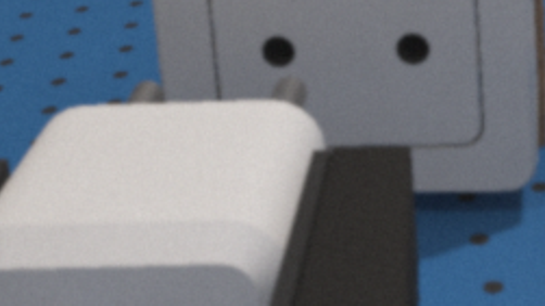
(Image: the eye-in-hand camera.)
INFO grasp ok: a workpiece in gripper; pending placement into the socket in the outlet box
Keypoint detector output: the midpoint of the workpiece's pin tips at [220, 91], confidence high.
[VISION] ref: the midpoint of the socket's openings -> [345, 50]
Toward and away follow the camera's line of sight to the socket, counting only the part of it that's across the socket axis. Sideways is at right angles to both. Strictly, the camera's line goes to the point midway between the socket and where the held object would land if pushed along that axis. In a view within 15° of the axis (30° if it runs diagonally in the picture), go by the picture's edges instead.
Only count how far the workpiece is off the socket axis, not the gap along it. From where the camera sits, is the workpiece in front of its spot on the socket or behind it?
behind

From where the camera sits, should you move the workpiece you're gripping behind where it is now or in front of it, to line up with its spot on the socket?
In front

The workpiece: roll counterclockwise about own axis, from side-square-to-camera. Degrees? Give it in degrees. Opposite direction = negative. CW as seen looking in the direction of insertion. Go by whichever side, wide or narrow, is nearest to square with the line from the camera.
27.5

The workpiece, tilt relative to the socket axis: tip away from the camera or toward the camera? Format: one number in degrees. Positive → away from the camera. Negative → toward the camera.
0.7

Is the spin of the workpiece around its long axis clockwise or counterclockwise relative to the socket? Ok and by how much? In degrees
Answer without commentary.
0.0 degrees

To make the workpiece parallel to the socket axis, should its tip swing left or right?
Right
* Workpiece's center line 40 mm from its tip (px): [136, 276]
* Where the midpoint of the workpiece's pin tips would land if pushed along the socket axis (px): [239, 53]
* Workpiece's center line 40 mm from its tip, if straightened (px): [125, 275]
